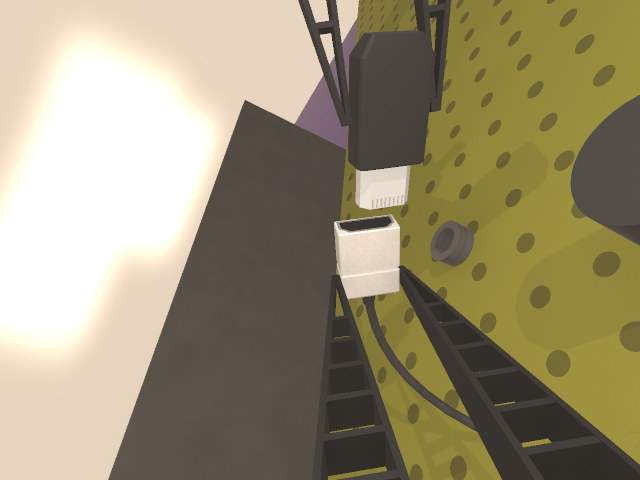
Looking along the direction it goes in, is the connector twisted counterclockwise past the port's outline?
Yes.
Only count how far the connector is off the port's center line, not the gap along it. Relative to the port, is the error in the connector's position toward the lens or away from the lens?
Away from the lens
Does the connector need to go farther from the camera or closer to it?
Closer to the camera, by 2 mm.
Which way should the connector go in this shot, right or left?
It should go left.
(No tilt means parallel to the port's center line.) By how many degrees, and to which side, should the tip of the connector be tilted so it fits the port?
4° to the right
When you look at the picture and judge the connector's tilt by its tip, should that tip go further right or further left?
The tip should go further right.
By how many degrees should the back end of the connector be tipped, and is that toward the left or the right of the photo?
4°, toward the left.
